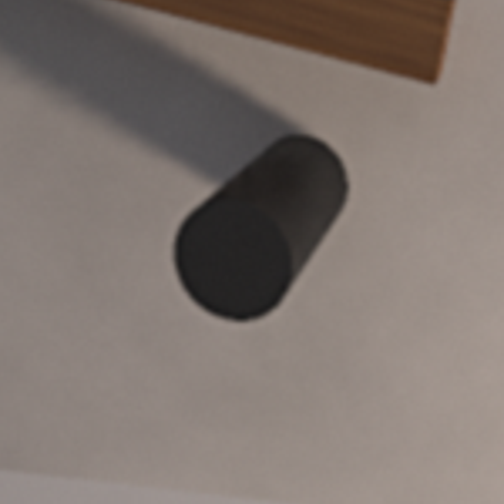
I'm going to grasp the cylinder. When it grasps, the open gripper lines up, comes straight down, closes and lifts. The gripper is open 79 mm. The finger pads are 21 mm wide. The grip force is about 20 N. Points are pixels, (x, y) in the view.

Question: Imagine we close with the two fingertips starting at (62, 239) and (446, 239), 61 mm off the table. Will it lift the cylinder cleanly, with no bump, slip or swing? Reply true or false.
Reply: true
